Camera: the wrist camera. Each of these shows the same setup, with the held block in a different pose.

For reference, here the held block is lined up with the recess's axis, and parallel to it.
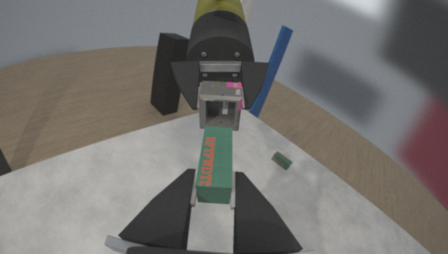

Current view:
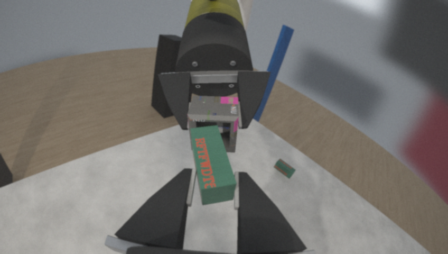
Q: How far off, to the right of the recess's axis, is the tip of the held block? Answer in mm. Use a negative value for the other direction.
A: -6.7
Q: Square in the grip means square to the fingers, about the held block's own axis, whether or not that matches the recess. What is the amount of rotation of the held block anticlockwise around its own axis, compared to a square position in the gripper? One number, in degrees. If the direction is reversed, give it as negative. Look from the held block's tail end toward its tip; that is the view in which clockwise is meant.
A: 0
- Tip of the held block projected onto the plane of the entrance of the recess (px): (204, 134)
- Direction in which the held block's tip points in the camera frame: [-0.23, -0.64, 0.74]

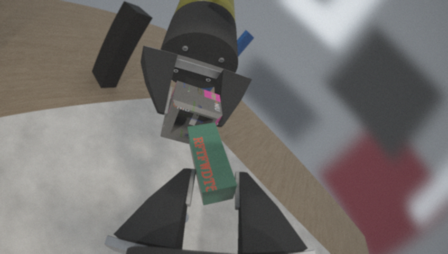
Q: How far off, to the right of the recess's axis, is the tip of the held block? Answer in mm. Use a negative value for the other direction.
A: 7.8
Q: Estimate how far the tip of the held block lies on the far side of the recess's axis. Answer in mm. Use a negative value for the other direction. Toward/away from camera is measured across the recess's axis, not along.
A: 3.1
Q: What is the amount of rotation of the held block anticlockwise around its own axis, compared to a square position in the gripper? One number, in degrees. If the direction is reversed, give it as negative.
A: -1
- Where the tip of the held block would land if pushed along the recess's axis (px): (201, 130)
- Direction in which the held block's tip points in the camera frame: [-0.27, -0.70, 0.66]

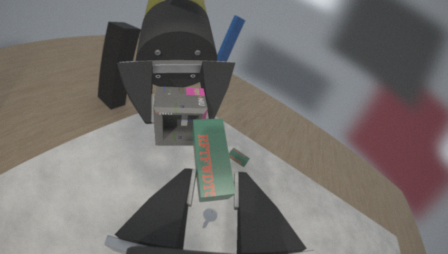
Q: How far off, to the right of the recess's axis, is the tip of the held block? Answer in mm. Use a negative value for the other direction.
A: 18.8
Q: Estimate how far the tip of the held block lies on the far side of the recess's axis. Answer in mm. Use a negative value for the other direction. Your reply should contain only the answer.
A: -2.3
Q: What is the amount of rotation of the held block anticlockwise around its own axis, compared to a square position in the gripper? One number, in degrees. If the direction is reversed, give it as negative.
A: -8
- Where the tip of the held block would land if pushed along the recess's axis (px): (206, 123)
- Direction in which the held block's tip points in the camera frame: [-0.15, -0.87, 0.48]

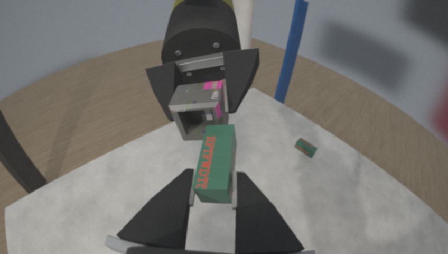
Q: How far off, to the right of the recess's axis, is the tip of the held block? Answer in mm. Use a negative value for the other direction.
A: 18.6
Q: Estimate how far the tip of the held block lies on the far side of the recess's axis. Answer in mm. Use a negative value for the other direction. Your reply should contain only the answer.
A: 3.8
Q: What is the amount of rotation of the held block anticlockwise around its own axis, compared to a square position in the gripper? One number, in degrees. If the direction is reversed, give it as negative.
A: 11
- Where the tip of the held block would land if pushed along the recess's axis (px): (222, 132)
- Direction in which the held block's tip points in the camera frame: [0.10, -0.70, 0.71]

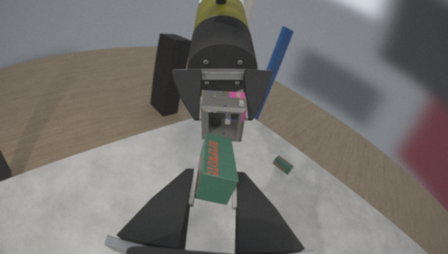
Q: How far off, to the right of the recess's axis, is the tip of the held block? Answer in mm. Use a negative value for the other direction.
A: -4.8
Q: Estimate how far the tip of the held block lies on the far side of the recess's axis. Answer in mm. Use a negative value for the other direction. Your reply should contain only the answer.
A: 4.2
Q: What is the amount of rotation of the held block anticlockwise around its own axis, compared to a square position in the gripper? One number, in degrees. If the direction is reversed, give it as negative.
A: -15
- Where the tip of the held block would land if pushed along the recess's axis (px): (217, 128)
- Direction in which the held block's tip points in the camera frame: [-0.04, -0.39, 0.92]

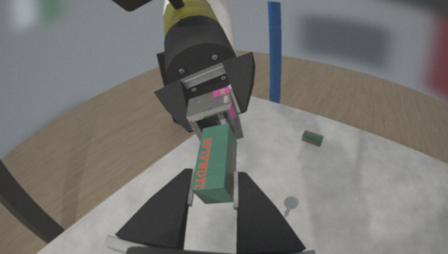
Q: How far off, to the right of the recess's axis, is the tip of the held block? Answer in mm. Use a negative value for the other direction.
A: 2.9
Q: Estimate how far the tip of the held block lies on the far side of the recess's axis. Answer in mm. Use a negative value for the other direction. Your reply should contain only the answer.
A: -3.0
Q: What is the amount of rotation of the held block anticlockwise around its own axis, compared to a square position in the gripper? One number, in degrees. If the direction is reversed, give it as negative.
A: 22
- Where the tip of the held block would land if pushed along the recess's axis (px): (219, 125)
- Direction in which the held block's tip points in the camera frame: [0.07, -0.68, 0.73]

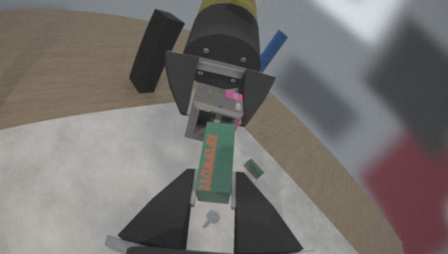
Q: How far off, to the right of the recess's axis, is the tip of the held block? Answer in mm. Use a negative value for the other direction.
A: 6.3
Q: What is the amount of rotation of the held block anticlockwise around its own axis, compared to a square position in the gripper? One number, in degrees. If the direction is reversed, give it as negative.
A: 0
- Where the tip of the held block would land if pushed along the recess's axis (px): (221, 127)
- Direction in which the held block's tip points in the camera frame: [0.08, -0.75, 0.66]
